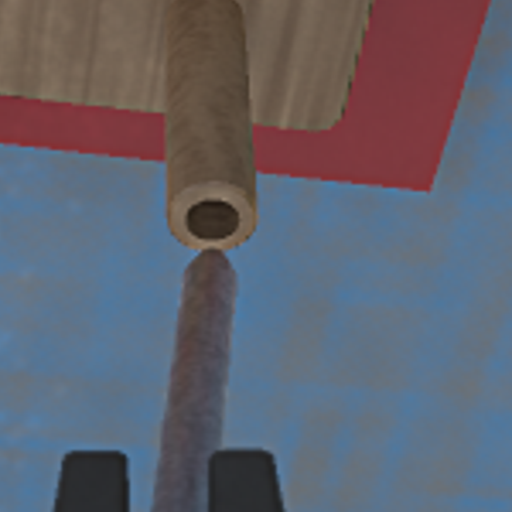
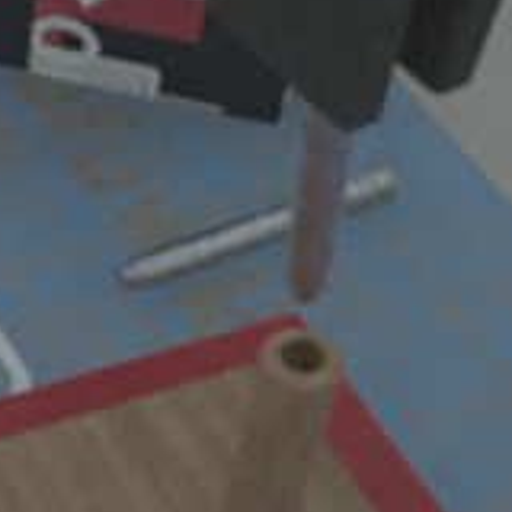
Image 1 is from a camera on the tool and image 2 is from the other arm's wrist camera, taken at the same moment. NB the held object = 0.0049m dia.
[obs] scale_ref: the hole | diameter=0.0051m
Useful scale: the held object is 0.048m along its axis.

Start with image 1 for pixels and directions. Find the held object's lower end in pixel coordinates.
x=212, y=257
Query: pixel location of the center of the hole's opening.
x=212, y=220
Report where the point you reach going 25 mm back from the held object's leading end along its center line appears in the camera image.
x=188, y=465
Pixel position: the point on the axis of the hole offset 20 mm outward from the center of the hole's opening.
x=218, y=372
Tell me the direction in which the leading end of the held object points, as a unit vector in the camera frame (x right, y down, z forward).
[0.10, -0.62, 0.78]
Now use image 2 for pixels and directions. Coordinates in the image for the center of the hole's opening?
x=303, y=356
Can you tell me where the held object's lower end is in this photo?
x=304, y=296
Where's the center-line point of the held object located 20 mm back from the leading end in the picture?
x=326, y=151
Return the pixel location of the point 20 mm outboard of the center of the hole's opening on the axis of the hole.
x=342, y=214
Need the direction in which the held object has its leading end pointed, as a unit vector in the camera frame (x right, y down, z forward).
[0.05, 0.59, 0.81]
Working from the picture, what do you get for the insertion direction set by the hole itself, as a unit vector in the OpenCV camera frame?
[-0.05, 0.62, 0.78]
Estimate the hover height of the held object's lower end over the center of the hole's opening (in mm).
7.4 mm
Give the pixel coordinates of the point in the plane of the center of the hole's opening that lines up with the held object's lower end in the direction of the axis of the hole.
x=291, y=345
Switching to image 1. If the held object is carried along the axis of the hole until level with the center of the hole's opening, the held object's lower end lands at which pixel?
x=210, y=205
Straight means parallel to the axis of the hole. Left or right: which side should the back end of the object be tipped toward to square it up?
Right
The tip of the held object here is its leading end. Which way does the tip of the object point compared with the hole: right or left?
Right
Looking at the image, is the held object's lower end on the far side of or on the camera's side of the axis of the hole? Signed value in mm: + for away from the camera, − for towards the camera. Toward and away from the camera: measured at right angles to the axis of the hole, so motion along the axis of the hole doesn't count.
-1.8
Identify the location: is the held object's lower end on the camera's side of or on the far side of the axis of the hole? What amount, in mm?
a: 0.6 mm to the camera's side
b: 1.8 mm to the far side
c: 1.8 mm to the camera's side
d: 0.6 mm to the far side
c
